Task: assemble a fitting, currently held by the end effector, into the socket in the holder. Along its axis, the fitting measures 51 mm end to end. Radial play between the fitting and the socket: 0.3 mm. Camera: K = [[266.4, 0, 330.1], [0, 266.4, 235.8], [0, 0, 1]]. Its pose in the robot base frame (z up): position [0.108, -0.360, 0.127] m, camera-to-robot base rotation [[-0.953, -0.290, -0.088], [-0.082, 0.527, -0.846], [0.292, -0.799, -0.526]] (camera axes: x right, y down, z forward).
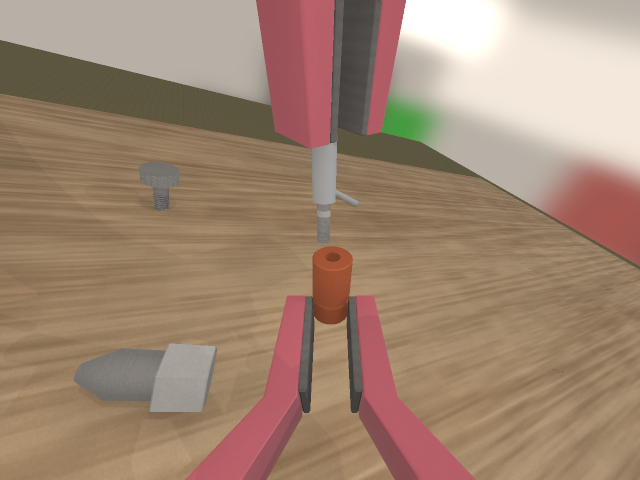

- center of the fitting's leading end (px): (323, 240)
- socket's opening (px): (332, 257)
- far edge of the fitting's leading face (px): (323, 238)
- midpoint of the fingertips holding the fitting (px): (329, 131)
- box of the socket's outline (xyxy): [324, 252, 340, 261]
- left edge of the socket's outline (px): (324, 256)
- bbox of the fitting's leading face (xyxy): [317, 238, 329, 243]
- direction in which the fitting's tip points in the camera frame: [-0.02, 0.91, 0.42]
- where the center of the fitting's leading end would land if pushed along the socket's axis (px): (323, 242)

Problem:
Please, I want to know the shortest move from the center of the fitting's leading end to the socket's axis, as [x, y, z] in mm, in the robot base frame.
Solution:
[-3.3, 7.2, 0.9]

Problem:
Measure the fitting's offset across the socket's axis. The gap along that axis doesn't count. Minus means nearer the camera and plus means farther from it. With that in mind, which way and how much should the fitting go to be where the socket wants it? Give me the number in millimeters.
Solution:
-7.4 mm

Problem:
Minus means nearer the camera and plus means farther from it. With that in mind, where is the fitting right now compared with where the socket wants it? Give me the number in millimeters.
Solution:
+7.4 mm

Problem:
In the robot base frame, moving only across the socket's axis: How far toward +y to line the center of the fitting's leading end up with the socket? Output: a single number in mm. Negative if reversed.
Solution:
7.2

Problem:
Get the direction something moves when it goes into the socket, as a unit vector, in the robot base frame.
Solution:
[-0.26, 0.00, -0.96]

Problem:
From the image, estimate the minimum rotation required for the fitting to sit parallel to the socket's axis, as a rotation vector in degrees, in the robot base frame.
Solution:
[-7, -1, 2]

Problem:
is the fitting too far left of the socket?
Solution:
yes

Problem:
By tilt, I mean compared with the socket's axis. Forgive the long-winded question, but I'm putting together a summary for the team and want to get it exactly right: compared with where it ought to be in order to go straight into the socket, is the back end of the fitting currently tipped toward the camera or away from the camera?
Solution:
Away
